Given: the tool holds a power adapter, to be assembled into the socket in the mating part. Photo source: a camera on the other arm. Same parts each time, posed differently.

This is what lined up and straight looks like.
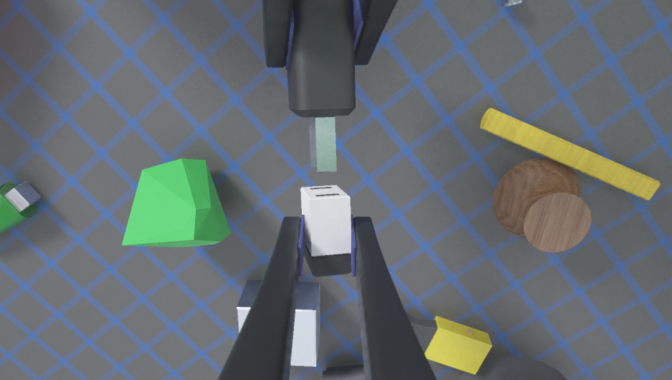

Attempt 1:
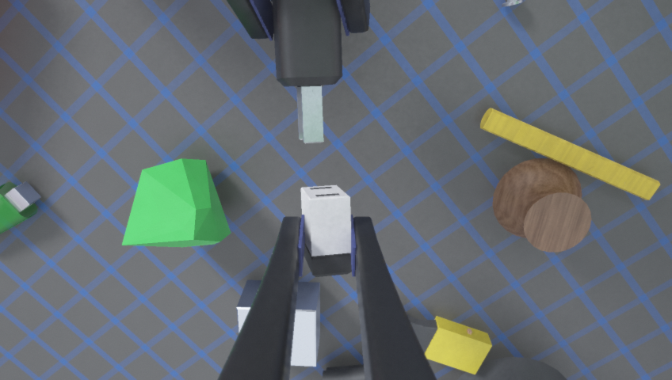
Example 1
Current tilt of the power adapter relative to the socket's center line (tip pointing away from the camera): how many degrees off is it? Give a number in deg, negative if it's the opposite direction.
0
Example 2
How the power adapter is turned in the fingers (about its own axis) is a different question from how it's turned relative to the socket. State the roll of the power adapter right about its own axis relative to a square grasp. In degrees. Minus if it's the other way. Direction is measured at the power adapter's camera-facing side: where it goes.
22
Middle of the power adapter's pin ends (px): (310, 141)
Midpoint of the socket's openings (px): (324, 191)
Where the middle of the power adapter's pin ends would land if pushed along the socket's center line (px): (313, 192)
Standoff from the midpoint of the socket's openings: 17.1 mm

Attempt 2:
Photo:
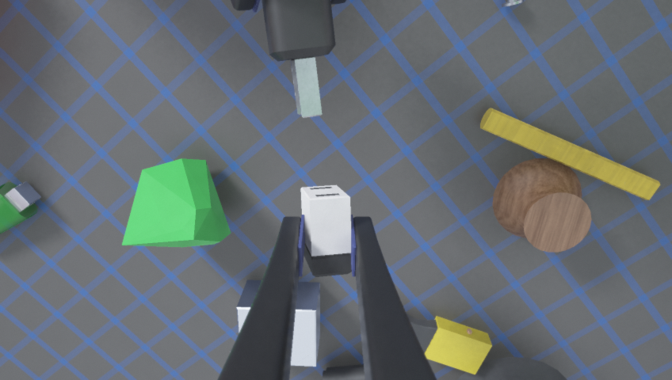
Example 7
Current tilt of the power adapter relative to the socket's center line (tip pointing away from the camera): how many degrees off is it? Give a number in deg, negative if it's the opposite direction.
3
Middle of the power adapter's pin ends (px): (309, 115)
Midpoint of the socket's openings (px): (324, 191)
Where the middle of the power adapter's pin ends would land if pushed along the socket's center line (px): (312, 193)
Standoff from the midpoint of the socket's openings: 25.8 mm

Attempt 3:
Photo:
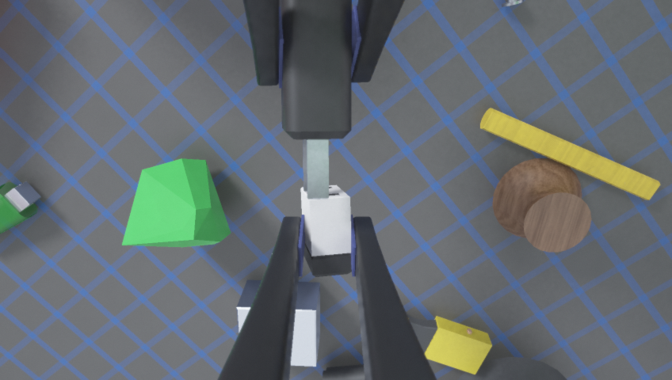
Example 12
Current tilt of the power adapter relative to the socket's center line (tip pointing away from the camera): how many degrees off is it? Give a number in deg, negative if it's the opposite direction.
-1
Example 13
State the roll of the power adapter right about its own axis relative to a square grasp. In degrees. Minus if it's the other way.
0
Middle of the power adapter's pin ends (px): (315, 195)
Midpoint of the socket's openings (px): (324, 191)
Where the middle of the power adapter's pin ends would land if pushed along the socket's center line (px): (315, 201)
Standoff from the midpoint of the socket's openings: 1.8 mm

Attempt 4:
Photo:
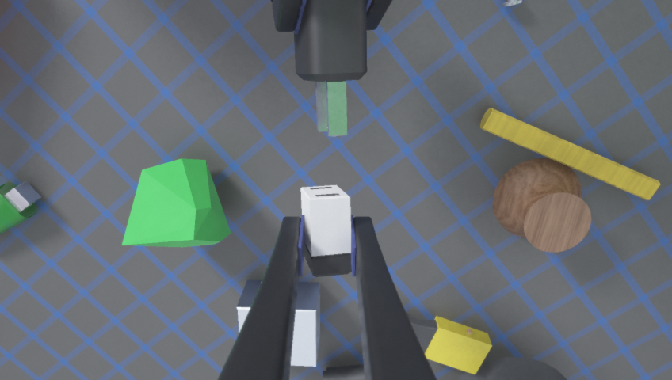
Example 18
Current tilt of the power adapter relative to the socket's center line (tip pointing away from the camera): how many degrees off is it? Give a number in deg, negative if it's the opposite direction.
3
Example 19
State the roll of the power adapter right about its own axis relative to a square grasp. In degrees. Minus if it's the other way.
2
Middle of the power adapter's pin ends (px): (331, 133)
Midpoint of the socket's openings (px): (324, 191)
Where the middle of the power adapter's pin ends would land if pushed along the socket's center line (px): (333, 187)
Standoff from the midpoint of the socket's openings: 18.8 mm

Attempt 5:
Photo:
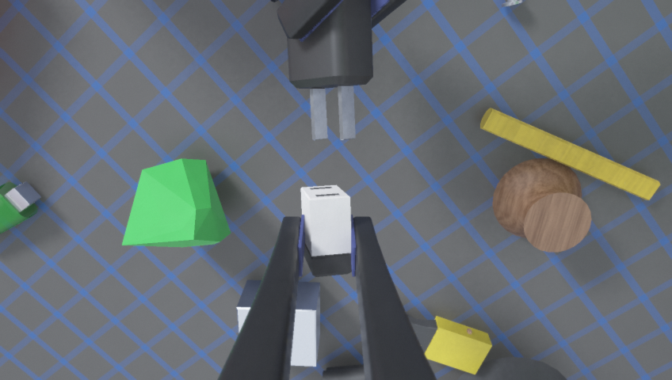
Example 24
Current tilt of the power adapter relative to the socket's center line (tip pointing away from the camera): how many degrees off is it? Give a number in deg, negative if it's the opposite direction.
-3
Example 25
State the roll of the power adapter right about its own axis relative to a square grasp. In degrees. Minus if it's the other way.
0
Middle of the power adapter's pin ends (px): (333, 139)
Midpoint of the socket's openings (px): (324, 191)
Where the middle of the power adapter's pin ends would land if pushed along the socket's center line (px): (335, 187)
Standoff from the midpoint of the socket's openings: 16.7 mm

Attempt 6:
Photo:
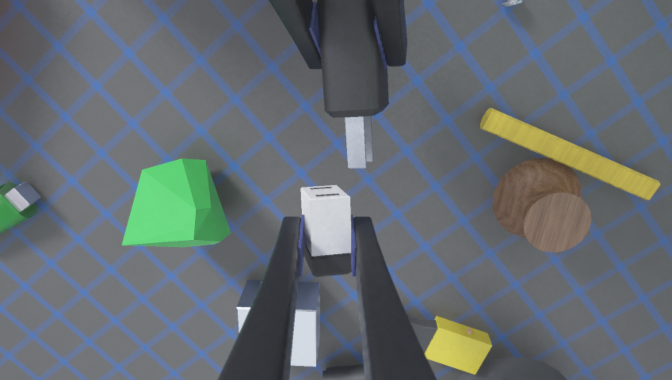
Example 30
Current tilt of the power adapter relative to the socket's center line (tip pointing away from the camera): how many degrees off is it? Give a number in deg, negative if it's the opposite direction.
2
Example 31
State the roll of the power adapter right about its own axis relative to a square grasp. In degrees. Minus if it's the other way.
0
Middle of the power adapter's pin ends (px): (361, 164)
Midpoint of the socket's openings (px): (324, 191)
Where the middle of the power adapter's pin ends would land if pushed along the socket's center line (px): (361, 183)
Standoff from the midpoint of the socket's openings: 6.8 mm
